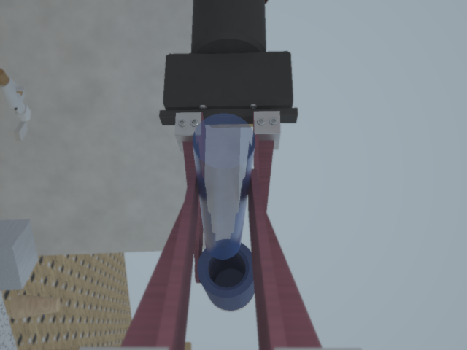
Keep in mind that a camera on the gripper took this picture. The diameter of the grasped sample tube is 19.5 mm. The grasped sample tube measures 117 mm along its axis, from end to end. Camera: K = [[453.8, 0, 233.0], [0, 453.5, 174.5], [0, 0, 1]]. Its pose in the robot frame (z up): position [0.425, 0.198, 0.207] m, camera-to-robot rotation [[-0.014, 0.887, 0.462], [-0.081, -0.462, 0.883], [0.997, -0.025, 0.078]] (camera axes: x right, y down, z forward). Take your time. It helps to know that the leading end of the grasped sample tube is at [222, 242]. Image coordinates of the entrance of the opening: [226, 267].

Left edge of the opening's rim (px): [207, 267]
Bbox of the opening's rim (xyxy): [207, 249, 245, 286]
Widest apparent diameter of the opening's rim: 38 px
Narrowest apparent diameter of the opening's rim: 37 px
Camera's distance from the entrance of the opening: 26.5 cm
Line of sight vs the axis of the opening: 12.8°
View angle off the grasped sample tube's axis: 15.4°
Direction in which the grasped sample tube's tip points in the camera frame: [-0.02, 0.40, 0.91]

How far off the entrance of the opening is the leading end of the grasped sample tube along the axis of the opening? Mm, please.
Unclear when looking along the axis: roughly 0 to 21 mm. A side view would help.
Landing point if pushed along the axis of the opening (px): [224, 250]

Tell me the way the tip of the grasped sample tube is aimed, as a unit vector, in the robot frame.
[0.78, 0.62, 0.04]

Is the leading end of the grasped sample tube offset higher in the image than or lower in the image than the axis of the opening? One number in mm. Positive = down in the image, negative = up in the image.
-9.8

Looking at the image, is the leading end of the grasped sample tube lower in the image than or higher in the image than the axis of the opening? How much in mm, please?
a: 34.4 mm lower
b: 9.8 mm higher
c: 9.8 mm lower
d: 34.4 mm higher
b

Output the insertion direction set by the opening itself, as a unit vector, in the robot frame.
[0.78, 0.62, 0.10]

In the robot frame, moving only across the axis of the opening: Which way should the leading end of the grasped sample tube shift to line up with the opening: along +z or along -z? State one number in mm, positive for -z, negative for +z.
-0.6

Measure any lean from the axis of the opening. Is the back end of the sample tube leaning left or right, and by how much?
Right, 3.5°

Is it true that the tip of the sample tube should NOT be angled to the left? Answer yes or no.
yes

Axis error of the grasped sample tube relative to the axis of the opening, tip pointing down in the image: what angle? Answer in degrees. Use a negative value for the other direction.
-0.1
